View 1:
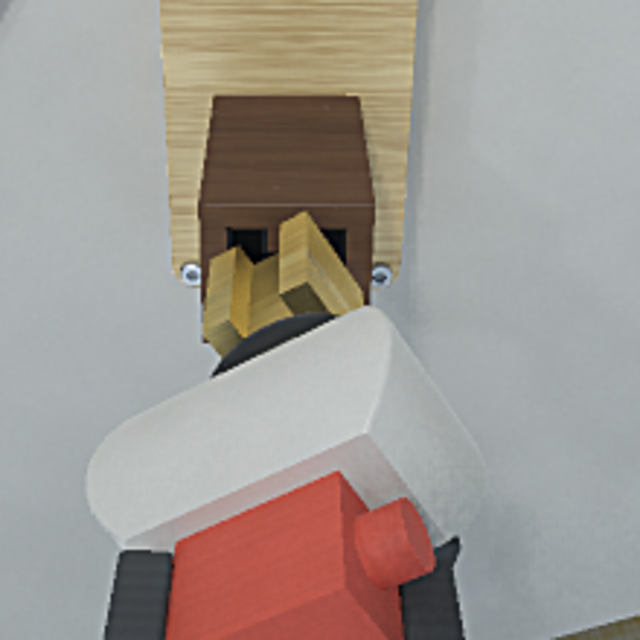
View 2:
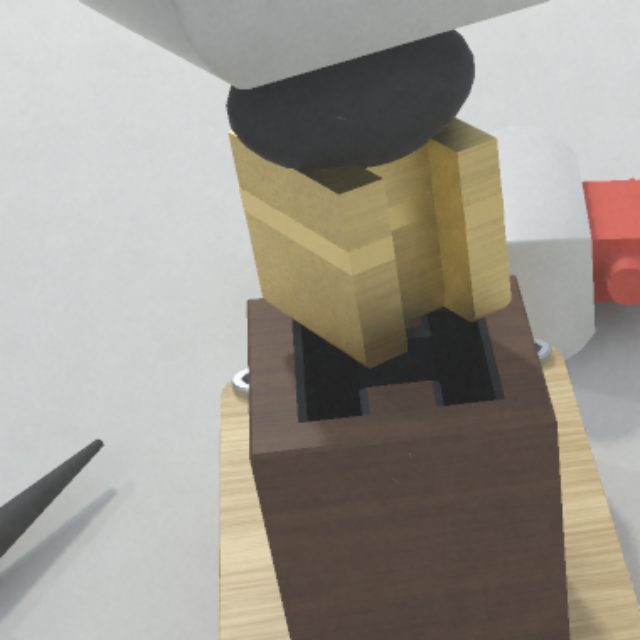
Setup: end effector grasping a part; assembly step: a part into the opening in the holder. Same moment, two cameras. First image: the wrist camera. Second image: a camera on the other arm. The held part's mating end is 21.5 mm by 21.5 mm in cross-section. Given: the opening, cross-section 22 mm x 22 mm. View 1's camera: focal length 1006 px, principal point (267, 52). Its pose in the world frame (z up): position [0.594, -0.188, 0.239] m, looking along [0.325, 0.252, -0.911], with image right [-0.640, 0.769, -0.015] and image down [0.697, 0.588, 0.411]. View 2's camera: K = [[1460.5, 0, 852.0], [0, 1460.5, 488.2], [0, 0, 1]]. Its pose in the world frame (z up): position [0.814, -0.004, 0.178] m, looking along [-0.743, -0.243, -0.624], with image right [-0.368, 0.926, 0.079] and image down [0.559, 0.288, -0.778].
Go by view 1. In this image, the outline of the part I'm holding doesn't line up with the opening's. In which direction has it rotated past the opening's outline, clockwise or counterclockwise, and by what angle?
Counterclockwise, 32°.
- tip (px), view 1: (287, 272)

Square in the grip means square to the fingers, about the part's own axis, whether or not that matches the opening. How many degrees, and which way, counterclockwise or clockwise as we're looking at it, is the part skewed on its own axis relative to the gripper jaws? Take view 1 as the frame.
32 degrees counterclockwise

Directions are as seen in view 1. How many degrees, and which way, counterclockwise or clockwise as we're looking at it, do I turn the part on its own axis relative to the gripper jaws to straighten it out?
32 degrees clockwise
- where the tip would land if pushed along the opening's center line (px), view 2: (393, 336)

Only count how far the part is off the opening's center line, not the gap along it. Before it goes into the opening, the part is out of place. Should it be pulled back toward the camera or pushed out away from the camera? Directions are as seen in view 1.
Pushed out

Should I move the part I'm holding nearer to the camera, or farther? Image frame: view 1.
I should move it farther.
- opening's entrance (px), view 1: (286, 277)
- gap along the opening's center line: 4.6 mm
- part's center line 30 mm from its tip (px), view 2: (355, 77)
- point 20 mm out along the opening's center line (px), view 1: (286, 344)
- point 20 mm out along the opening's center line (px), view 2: (375, 213)
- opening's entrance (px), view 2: (395, 356)
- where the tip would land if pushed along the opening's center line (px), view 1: (286, 258)
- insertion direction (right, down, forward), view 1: [0.02, -0.41, 0.91]
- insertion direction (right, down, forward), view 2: [-0.08, 0.78, 0.62]

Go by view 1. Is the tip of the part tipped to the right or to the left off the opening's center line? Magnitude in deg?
0 degrees
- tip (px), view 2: (389, 305)
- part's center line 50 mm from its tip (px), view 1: (285, 469)

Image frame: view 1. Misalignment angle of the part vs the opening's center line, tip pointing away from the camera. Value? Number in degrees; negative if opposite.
1

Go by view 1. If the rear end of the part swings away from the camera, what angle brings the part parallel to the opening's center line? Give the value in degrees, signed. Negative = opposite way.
1
